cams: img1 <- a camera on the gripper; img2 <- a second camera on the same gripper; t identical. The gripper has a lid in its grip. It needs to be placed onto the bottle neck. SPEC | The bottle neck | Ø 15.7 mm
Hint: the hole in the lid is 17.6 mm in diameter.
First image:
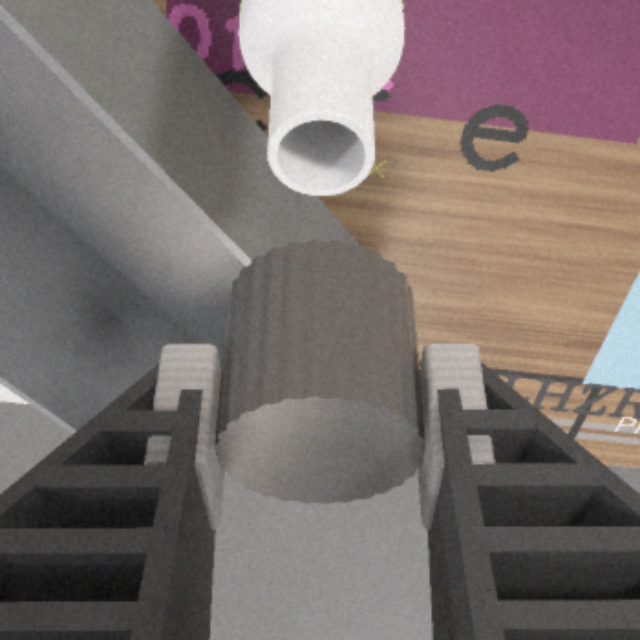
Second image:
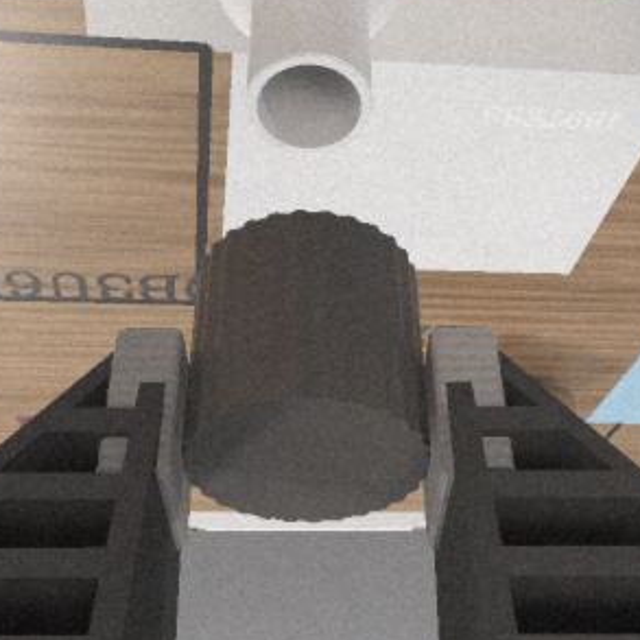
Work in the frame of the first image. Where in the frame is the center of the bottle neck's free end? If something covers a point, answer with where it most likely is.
[321, 156]
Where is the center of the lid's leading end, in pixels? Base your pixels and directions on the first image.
[321, 305]
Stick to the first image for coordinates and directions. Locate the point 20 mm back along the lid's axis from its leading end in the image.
[320, 444]
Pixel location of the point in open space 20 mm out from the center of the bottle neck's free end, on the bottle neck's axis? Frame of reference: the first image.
[320, 257]
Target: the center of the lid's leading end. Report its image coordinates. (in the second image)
[307, 287]
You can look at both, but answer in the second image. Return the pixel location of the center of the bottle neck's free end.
[309, 108]
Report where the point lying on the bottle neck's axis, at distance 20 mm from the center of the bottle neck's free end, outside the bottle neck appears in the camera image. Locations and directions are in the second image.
[308, 226]
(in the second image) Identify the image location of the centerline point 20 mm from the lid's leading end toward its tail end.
[306, 452]
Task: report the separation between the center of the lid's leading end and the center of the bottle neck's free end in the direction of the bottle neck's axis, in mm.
28 mm
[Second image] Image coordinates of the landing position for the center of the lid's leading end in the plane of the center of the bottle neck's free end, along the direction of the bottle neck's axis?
[308, 110]
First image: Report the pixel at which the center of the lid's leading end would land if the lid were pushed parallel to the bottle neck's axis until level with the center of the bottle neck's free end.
[321, 154]
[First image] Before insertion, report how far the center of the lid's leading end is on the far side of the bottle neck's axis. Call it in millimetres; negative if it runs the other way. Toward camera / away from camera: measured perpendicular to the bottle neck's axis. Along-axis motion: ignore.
0
